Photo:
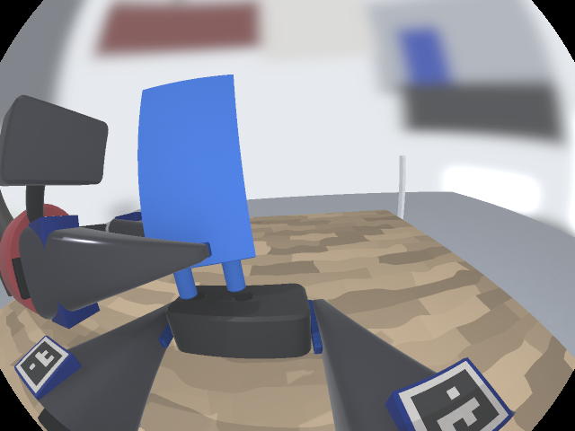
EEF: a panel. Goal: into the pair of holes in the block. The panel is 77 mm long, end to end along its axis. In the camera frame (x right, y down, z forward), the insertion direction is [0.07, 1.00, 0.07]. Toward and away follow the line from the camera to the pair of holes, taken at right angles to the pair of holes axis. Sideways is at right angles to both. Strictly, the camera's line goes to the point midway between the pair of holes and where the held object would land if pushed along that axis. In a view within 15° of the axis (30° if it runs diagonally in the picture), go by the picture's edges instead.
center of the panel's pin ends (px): (212, 293)
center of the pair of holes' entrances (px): (218, 296)
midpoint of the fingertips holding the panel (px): (221, 243)
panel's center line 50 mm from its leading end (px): (189, 152)
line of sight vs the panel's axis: 70°
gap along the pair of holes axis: 1 mm
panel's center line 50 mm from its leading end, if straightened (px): (199, 148)
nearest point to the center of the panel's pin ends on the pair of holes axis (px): (218, 292)
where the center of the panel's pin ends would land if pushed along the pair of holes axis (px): (213, 296)
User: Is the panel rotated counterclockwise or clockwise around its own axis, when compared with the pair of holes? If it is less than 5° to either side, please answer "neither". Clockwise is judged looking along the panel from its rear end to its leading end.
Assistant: counterclockwise
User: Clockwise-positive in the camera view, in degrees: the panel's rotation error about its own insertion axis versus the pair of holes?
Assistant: -14°
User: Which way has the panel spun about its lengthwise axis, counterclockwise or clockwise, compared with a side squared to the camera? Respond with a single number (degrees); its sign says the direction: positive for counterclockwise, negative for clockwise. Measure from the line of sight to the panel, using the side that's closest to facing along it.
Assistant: -11
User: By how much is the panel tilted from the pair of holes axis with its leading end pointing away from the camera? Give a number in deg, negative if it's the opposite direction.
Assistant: -3
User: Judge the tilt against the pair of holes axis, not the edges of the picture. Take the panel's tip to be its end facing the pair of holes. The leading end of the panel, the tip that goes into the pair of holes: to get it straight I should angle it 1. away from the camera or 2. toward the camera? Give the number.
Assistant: 1
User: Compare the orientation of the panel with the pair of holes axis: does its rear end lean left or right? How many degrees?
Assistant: left, 4°
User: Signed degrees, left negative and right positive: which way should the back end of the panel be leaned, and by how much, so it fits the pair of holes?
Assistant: +4°
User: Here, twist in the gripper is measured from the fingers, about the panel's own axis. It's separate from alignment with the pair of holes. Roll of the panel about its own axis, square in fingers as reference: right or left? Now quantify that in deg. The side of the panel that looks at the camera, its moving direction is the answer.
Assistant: right, 14°
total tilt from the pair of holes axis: 5°
